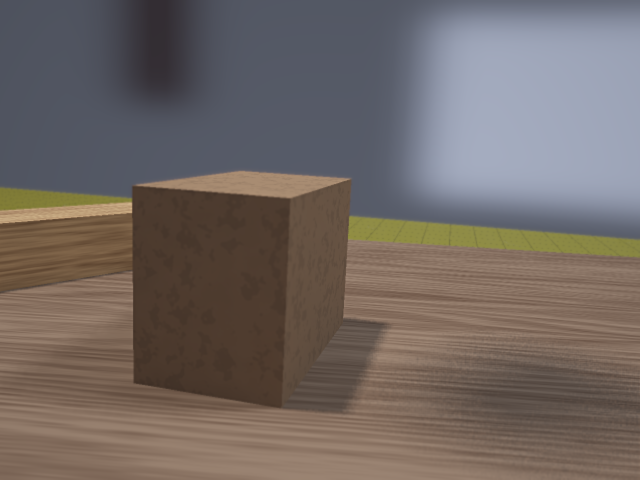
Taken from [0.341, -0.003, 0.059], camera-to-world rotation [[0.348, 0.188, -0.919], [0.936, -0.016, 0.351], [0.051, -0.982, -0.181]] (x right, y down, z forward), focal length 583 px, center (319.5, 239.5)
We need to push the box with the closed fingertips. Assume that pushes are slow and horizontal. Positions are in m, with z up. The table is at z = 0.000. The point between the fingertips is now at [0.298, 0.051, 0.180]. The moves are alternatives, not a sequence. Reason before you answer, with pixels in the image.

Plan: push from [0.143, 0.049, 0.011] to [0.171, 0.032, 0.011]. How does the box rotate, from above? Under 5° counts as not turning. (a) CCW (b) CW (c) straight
Center of mass: [257, 267]
Path: [256, 264] to [223, 286]
Looking along the push, its line passes 0.016 m right of the center of mass.
Pushing on the right turns it counterclockwise.
Answer: a

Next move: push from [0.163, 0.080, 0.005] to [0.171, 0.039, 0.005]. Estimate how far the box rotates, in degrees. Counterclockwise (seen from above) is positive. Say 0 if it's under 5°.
Center of mass: [257, 267]
Path: [357, 290] to [246, 303]
Looking along the push, its line passes 0.022 m right of the center of mass.
Pushing on the right turns it counterclockwise.
Answer: 29
